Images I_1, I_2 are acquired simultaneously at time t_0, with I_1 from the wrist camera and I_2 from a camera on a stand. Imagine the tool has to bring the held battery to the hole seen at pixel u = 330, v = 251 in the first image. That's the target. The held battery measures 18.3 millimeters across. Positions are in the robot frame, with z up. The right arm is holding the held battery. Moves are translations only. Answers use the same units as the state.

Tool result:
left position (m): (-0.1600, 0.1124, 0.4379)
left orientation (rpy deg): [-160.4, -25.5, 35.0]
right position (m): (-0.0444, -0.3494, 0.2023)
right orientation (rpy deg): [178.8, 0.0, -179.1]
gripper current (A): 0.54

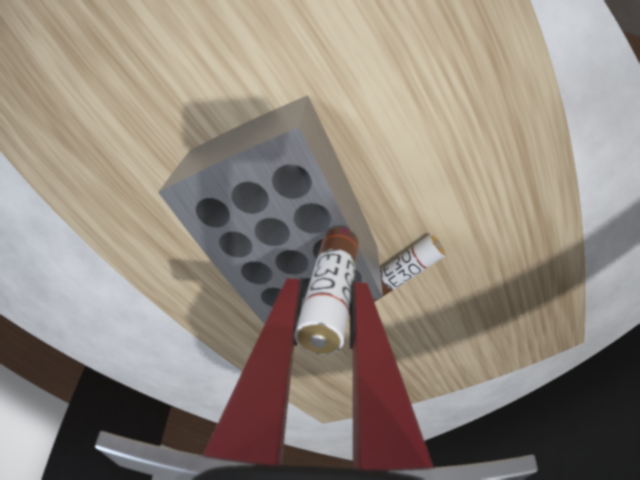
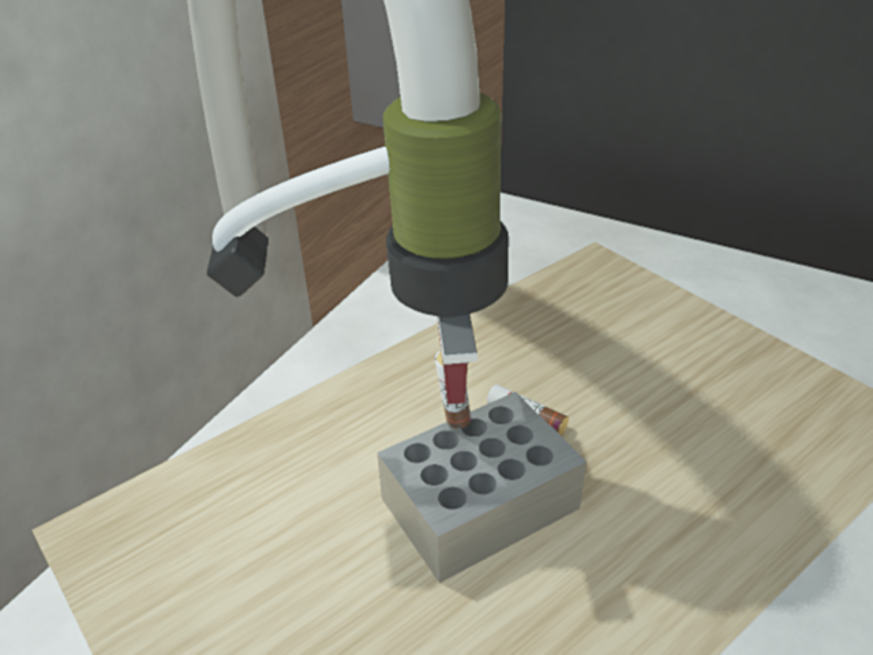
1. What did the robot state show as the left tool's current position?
(-0.1600, 0.1124, 0.4379)
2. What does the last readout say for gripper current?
0.54 A
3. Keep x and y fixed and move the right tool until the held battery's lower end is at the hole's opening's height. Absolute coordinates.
(-0.0444, -0.3494, 0.1974)
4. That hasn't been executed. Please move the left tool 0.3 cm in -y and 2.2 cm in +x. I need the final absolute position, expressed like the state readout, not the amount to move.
(-0.1380, 0.1094, 0.4379)
